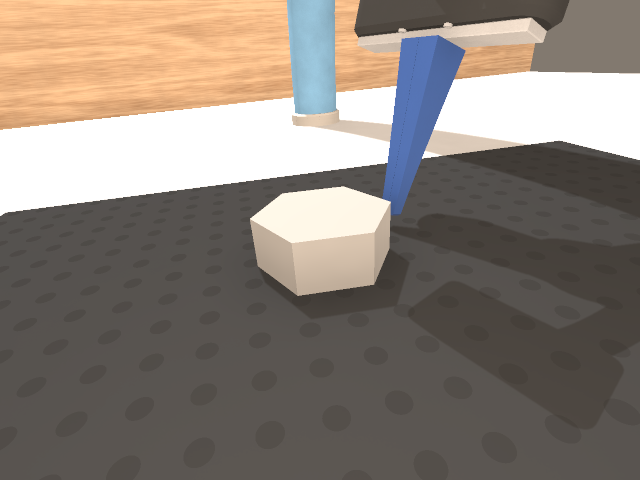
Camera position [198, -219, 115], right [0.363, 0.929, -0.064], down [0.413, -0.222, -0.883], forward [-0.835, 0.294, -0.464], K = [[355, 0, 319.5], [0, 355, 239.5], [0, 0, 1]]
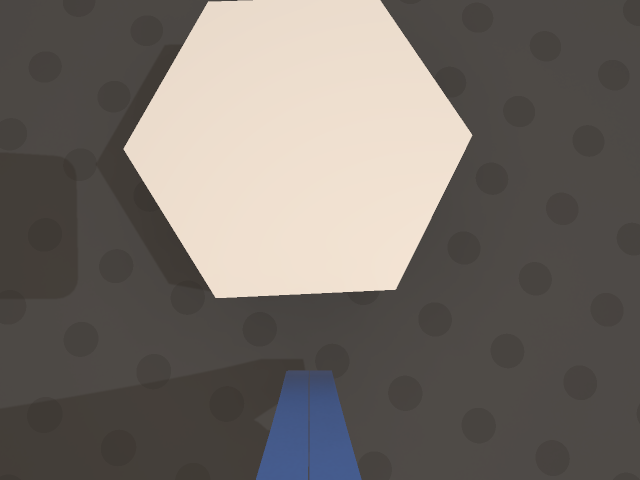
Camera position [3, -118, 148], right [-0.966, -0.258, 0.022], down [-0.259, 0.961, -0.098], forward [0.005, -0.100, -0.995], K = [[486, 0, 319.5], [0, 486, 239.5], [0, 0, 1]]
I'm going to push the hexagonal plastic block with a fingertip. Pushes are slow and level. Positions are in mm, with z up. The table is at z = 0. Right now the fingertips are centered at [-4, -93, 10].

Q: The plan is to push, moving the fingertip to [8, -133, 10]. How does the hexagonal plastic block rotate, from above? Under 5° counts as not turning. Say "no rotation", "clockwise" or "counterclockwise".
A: no rotation

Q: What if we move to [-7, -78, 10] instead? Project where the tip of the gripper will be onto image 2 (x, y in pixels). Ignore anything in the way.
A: [307, 438]
